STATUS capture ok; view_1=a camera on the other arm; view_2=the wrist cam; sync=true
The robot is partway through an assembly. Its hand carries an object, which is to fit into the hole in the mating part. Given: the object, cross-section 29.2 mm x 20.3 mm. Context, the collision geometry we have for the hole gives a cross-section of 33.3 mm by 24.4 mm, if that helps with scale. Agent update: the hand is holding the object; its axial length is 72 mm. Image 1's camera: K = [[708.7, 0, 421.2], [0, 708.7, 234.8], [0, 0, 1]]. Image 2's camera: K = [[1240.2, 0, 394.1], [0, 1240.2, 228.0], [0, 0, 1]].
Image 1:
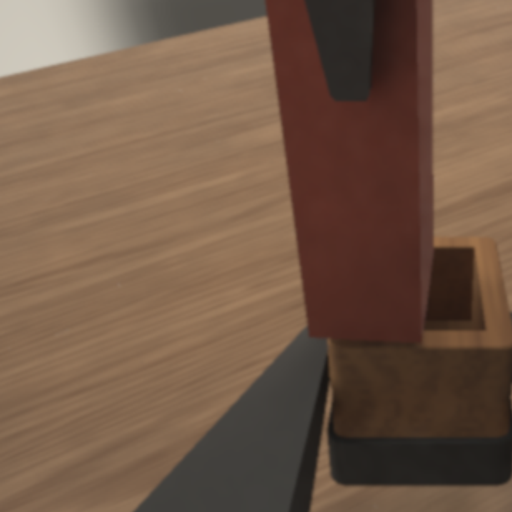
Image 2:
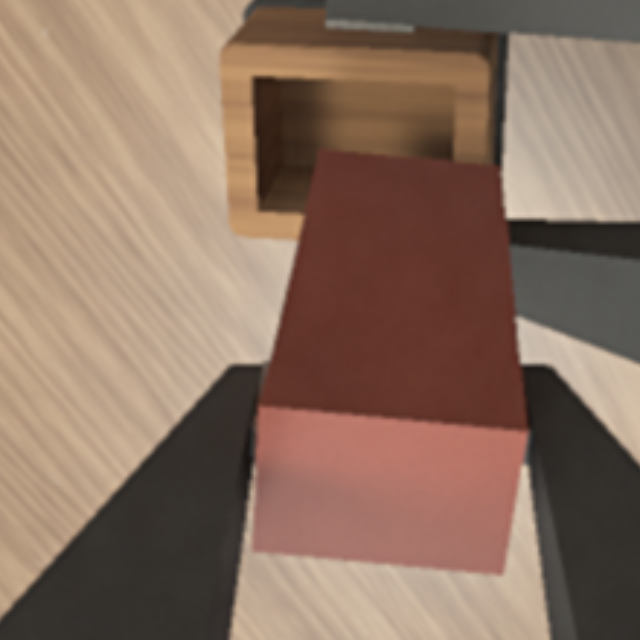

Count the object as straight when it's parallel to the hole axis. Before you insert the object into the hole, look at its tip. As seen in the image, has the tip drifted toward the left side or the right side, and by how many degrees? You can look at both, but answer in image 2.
The left side, 6 degrees
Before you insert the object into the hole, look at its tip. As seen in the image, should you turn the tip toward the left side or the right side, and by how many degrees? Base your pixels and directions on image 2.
The right side, 6 degrees
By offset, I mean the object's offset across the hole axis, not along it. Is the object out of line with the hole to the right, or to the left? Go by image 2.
right
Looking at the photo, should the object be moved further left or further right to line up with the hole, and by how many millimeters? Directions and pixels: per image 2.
Further left, 12 mm
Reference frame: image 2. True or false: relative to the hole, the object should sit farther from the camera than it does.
False
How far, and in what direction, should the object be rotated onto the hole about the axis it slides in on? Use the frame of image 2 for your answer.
5 degrees counterclockwise
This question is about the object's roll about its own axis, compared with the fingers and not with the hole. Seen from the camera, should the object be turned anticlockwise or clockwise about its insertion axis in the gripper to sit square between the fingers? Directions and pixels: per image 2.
Anticlockwise
